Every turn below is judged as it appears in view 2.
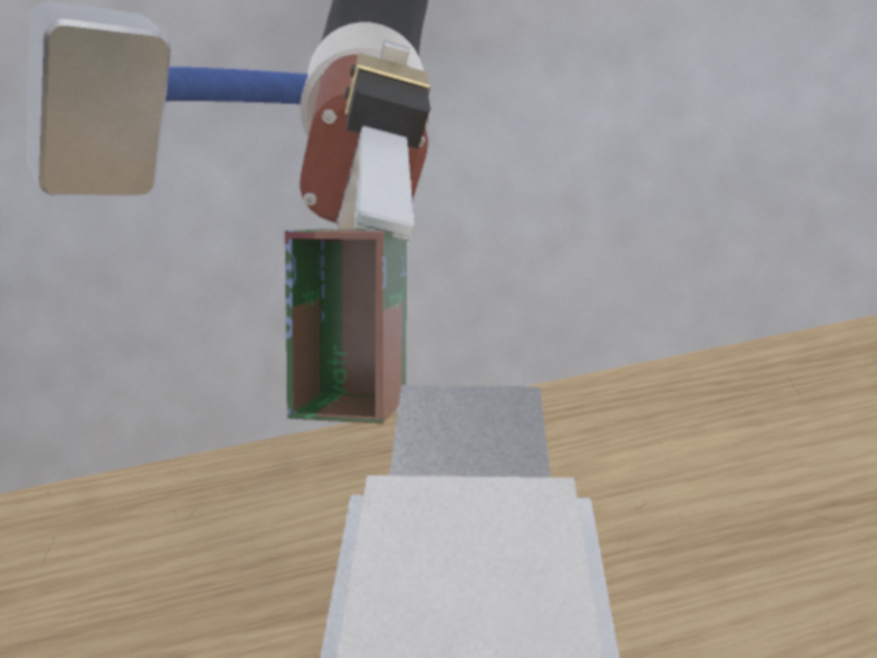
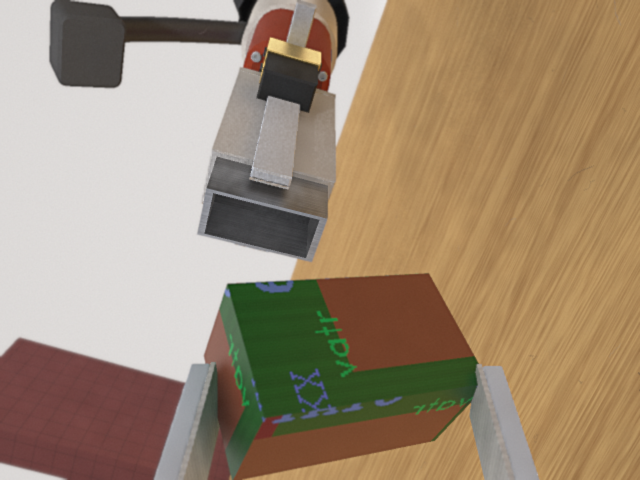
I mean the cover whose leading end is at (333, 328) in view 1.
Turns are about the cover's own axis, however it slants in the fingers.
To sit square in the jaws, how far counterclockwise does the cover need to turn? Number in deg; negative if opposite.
21
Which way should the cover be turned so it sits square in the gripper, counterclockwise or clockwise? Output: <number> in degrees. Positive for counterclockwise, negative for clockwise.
21
